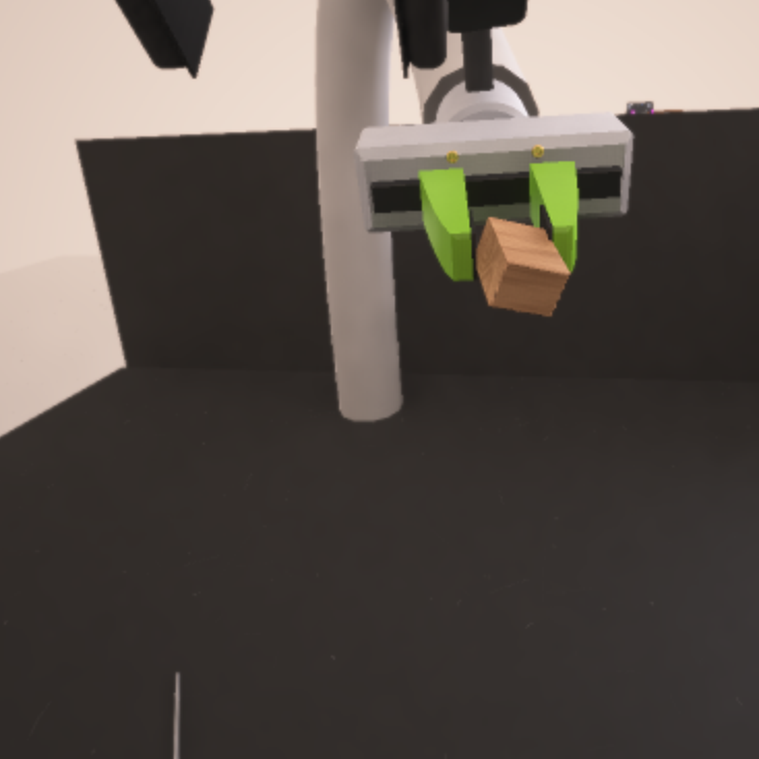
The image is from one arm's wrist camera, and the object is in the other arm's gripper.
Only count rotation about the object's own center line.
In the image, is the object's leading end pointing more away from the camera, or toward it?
toward
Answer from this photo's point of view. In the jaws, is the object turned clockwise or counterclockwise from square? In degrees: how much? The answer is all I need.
clockwise, 21°
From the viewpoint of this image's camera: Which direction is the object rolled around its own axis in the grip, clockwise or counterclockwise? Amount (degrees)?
clockwise, 21°
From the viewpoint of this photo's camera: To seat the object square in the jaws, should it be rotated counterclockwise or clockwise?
counterclockwise
